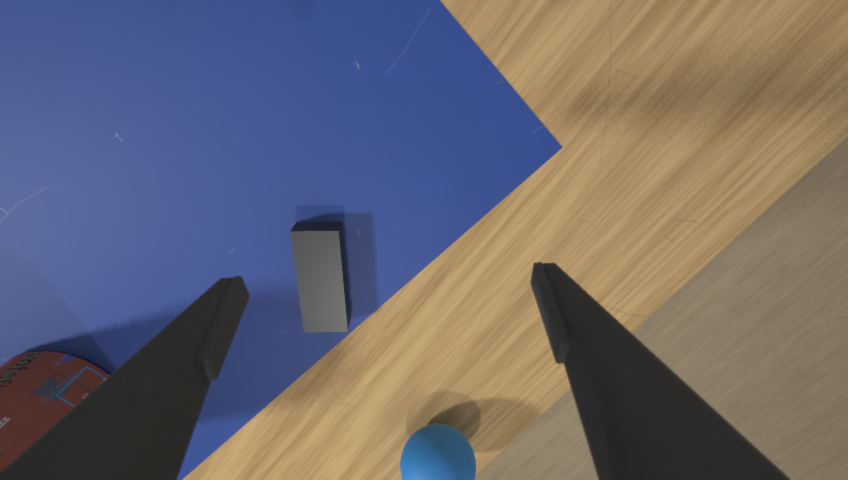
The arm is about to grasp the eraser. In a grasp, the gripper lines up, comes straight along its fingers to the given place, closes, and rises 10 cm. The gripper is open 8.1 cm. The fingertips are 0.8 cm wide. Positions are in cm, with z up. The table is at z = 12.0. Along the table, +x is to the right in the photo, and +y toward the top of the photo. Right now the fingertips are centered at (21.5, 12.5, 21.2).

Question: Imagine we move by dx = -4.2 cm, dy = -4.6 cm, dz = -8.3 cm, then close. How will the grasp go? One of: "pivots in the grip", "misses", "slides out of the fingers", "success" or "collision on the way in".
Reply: success

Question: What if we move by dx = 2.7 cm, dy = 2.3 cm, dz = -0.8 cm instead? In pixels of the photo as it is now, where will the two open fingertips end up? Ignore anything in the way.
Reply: (338, 196) and (626, 183)

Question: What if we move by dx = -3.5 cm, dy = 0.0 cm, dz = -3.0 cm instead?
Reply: (175, 243) and (408, 232)
